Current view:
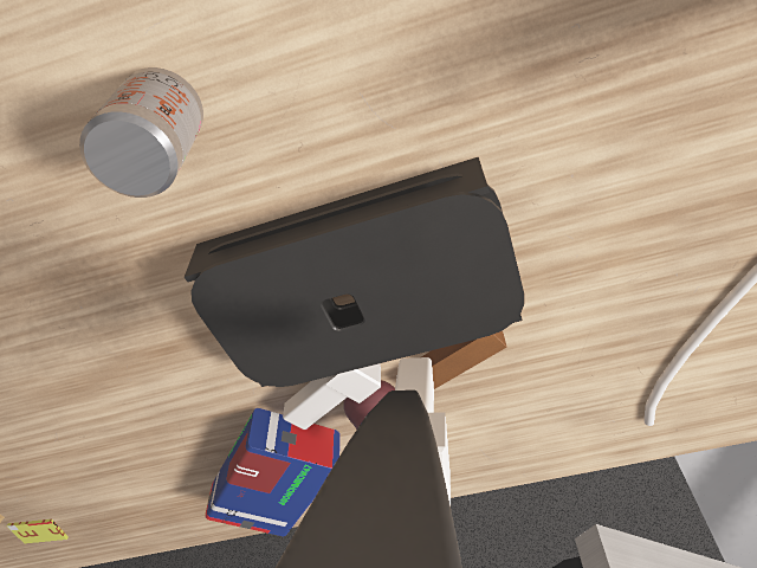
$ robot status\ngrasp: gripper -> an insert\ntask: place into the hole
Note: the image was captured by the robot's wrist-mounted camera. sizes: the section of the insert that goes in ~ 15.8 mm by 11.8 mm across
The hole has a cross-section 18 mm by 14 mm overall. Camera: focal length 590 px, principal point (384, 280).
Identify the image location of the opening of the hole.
(343, 312)

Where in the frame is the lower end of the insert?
(416, 375)

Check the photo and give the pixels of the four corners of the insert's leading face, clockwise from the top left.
(401, 359), (428, 358), (431, 391), (405, 392)

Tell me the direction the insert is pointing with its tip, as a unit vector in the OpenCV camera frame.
[0.09, -0.34, 0.93]

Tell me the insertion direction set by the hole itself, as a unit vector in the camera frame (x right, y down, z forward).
[-0.03, -0.63, 0.78]

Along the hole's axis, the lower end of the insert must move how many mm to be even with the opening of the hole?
45.8 mm

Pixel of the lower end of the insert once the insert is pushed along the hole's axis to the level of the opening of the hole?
(409, 295)

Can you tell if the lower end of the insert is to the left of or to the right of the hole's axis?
right

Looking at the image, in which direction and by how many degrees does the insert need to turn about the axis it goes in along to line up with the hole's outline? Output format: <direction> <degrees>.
counterclockwise 12

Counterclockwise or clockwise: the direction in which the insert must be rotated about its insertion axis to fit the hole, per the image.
counterclockwise

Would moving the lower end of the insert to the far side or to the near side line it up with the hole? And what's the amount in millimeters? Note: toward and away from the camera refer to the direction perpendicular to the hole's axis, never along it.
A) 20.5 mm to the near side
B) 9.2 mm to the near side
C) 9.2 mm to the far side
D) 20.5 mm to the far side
C

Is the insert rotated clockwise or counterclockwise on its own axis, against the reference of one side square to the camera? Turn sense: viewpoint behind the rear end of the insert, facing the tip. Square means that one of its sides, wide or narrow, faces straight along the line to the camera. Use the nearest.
counterclockwise

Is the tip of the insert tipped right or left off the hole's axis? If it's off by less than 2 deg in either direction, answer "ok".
right

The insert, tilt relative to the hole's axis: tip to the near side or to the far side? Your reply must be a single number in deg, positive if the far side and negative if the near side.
19
